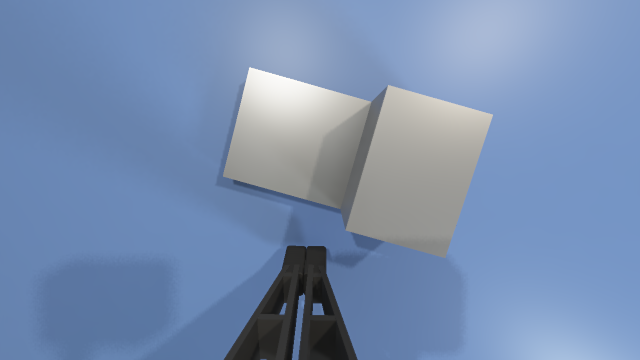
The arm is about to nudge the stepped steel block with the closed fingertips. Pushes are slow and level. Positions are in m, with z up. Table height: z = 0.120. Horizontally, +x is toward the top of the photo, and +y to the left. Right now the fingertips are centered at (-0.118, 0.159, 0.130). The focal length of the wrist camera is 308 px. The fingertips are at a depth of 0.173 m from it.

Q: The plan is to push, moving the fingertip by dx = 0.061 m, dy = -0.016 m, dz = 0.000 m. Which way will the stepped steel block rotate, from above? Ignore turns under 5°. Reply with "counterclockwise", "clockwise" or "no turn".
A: clockwise

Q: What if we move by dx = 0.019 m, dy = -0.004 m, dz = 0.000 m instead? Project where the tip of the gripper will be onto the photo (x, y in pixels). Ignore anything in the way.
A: (314, 222)

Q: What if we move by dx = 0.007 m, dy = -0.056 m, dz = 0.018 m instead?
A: (415, 254)

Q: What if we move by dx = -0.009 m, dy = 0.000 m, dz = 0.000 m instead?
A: (306, 272)
